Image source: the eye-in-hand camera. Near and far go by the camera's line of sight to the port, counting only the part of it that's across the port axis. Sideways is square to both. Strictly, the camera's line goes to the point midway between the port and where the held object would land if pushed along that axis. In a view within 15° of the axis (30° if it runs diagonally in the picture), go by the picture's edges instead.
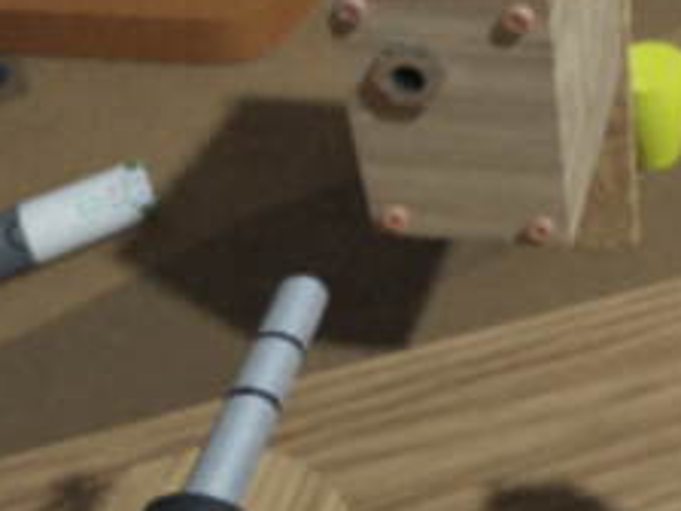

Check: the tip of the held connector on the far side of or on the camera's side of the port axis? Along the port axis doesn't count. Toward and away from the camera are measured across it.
camera's side
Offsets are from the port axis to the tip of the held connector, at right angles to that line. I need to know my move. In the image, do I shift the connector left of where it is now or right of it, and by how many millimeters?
Left of it, 2.9 mm
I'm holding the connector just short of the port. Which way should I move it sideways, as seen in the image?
Left.
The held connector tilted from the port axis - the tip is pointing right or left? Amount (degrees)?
5.2° left
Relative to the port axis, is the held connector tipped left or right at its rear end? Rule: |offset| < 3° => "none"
right
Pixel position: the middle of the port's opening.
(408, 79)
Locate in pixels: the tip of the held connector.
(305, 288)
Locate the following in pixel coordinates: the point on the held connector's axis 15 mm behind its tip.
(258, 392)
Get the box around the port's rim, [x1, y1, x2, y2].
[390, 64, 426, 93]
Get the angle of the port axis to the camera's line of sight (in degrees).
44.1
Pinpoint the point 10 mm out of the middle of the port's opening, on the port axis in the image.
(386, 115)
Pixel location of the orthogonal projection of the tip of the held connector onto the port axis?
(274, 299)
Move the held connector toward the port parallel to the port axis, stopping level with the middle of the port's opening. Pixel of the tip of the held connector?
(433, 68)
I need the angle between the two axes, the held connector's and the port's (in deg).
5.9
